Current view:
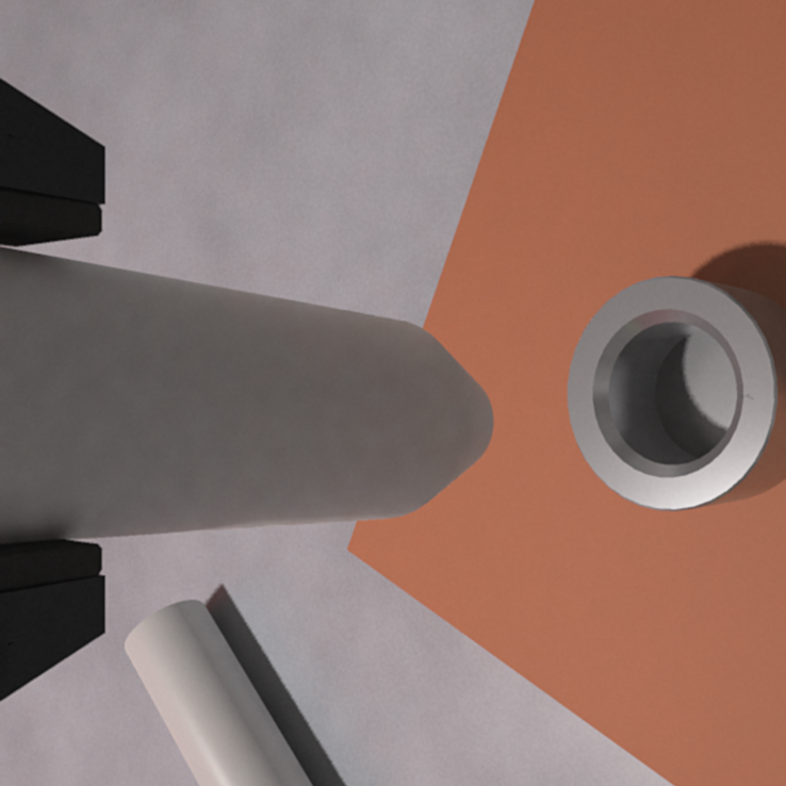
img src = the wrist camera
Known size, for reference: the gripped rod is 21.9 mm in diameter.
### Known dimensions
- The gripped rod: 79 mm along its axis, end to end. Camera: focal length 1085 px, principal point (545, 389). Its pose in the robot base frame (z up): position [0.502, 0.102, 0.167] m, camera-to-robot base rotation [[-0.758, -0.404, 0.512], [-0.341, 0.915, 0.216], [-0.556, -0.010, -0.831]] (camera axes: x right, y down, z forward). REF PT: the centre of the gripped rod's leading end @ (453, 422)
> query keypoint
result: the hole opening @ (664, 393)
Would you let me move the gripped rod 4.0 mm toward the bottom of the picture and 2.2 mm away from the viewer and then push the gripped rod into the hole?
No. That move goes the wrong way. Tilt the gripped rod's rear end 3° toward the bottom of the picture and 3° away from the viewer, pivoting on its leading end. Move the gripped rod 4.0 mm toward the top of the picture and 2.2 mm away from the viewer. Then guide it straight in.
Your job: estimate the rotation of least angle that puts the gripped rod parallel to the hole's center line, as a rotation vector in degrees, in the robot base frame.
[-4, 2, 0]
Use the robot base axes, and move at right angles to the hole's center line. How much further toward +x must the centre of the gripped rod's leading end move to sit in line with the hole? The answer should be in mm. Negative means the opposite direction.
3.6
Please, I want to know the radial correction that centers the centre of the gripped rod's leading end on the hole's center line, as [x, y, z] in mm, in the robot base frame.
[3.6, -2.7, 0.0]
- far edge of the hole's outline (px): (602, 393)
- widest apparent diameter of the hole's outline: 144 px
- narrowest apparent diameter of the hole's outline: 128 px
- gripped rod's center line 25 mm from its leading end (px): (308, 414)
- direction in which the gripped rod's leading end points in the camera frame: [0.51, 0.06, 0.86]
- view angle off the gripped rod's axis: 35°
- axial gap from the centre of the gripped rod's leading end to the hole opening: 59.1 mm
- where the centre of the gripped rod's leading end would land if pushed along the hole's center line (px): (676, 417)
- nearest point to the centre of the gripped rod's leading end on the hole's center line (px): (439, 389)
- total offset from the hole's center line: 4.5 mm
